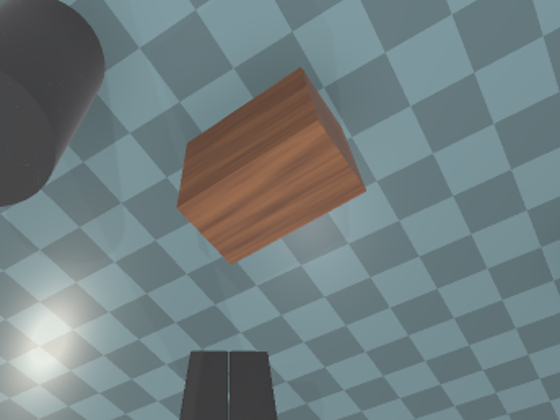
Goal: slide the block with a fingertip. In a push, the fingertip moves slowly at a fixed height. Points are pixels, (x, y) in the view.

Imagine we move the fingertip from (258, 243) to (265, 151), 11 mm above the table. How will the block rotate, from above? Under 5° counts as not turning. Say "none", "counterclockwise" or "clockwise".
clockwise
